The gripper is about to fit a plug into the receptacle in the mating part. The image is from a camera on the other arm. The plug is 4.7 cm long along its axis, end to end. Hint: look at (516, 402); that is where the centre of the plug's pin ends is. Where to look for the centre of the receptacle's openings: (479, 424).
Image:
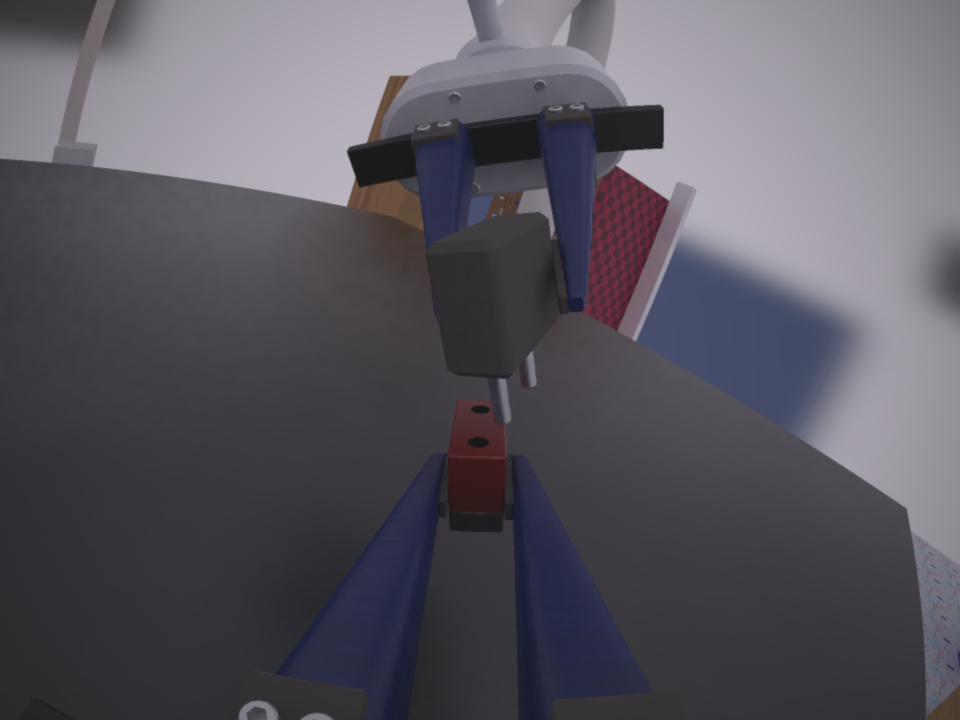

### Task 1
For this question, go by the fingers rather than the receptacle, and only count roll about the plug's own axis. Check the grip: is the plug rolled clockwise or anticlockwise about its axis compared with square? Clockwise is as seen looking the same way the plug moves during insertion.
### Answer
Clockwise

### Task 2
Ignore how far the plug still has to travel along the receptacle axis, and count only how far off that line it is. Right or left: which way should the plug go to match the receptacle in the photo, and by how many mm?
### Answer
Left, 9.8 mm

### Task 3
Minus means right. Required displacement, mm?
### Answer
9.8 mm

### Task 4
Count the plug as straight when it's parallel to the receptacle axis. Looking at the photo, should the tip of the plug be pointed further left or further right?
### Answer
It should be pointed further left.

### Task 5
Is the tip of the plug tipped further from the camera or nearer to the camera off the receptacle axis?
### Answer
Further

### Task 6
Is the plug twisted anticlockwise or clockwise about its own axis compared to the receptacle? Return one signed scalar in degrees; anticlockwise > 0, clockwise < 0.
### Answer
-23
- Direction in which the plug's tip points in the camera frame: [0.15, 0.90, 0.40]
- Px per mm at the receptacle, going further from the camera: 1.7
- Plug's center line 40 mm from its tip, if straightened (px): (523, 249)
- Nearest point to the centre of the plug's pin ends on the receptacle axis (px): (479, 400)
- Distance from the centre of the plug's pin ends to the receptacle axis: 9.8 mm
